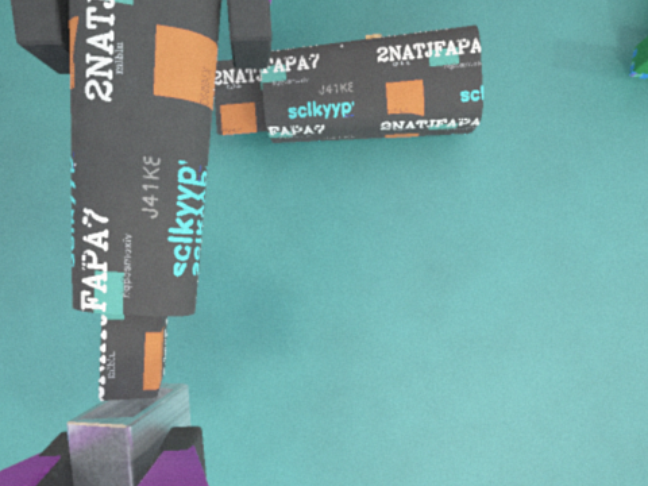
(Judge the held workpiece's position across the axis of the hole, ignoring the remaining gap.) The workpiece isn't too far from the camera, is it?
No, it isn't.
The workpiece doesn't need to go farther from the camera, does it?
Yes, it does.
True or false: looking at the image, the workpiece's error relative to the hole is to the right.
True
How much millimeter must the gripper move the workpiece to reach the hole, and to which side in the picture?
1 mm to the left
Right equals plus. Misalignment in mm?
1 mm
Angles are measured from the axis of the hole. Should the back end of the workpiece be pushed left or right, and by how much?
Left, 7°
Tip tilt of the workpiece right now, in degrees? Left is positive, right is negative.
+7°
